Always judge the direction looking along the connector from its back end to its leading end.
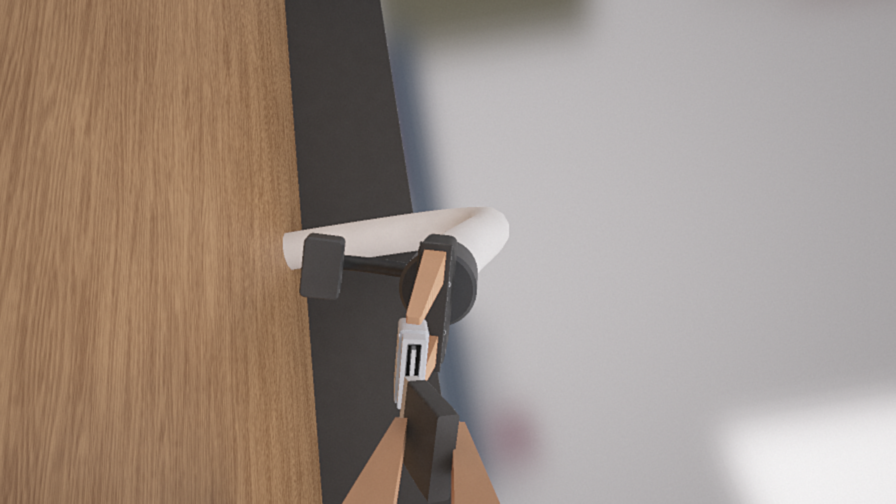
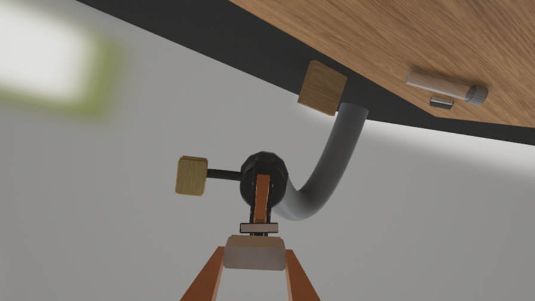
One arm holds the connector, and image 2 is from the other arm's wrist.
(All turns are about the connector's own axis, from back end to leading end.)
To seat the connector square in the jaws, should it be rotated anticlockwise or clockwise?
anticlockwise
